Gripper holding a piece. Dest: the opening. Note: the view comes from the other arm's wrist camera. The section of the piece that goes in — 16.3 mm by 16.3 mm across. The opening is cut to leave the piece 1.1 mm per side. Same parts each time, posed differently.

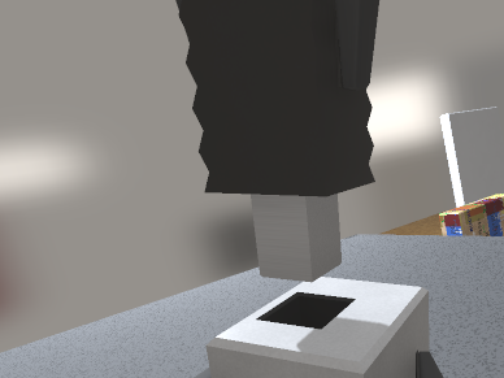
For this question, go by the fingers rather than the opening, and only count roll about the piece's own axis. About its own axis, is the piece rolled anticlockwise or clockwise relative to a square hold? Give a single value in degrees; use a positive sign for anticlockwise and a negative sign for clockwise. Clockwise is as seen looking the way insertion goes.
0
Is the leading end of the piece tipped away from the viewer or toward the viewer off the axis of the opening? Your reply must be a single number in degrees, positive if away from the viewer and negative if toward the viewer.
-1
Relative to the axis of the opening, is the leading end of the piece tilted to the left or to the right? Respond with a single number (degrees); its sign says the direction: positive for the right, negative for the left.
0
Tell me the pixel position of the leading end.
(302, 270)
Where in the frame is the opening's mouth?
(308, 308)

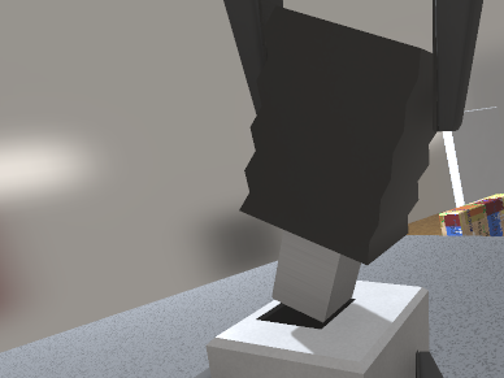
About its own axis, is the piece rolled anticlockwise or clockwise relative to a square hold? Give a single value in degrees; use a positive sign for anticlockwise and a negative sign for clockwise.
0
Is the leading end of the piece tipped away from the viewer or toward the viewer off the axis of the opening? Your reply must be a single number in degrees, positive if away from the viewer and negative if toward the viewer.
11
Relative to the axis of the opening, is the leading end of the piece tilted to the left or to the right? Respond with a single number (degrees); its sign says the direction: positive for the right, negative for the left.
-15
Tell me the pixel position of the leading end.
(313, 298)
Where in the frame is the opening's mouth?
(308, 308)

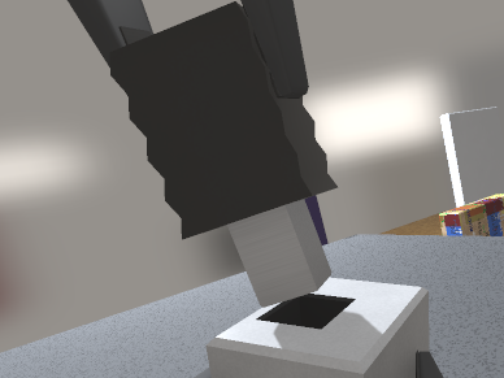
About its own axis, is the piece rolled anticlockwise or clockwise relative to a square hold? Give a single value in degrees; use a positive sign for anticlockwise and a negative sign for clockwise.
19
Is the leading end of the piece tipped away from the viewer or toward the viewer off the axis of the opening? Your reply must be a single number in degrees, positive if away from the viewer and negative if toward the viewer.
-10
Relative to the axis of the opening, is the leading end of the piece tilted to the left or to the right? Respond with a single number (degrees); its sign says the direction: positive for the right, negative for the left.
15
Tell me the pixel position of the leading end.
(299, 290)
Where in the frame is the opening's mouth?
(308, 308)

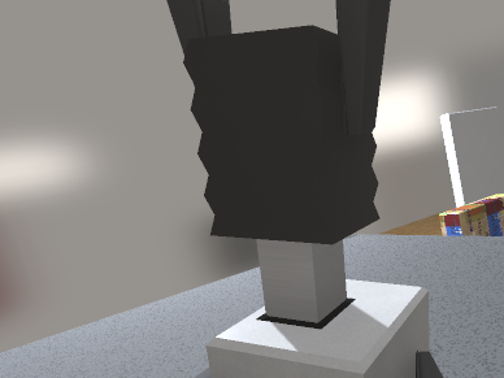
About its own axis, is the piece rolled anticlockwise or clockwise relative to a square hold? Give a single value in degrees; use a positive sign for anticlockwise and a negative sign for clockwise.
0
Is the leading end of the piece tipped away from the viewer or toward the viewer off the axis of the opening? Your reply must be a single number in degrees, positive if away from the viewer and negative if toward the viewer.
0
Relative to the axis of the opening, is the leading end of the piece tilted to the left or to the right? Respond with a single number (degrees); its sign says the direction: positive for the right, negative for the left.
0
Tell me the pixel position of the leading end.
(308, 307)
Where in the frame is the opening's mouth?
(308, 308)
